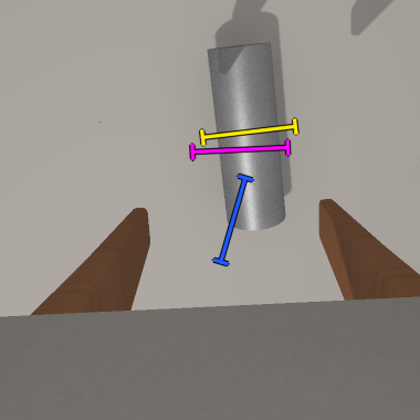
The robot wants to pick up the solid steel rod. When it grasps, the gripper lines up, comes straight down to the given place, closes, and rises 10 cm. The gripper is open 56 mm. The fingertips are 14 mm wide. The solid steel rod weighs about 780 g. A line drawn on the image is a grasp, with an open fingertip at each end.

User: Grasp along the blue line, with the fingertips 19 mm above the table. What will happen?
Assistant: A finger hits the solid steel rod on the way in.
